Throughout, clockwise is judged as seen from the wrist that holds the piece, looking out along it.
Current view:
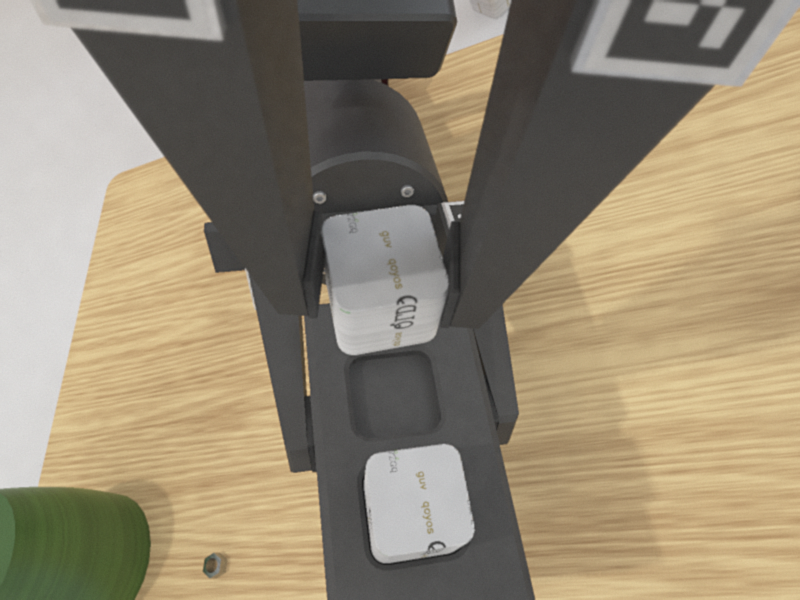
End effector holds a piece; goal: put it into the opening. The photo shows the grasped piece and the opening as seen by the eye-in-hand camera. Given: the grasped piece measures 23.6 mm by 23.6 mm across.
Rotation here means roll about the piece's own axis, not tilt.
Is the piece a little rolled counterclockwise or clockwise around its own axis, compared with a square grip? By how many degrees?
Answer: counterclockwise, 16°
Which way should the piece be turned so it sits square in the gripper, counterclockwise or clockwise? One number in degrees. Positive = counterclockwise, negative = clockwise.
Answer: -16
